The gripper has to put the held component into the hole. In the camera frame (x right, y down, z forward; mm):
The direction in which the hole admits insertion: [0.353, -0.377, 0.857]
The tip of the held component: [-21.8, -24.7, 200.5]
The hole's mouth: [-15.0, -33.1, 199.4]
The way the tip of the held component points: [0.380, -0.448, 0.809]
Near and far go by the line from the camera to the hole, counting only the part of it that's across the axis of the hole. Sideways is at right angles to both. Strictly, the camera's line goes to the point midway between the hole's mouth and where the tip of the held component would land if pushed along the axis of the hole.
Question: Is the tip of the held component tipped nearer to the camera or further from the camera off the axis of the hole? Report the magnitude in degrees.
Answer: Nearer, 4 deg
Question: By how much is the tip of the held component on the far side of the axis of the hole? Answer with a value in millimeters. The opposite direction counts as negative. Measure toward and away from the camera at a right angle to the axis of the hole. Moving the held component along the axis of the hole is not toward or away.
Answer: 9.0
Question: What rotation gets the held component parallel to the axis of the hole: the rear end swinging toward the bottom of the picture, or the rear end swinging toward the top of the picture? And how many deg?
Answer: Up, 3 deg
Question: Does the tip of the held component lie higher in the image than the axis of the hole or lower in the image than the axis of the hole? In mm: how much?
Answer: Lower, 3.9 mm
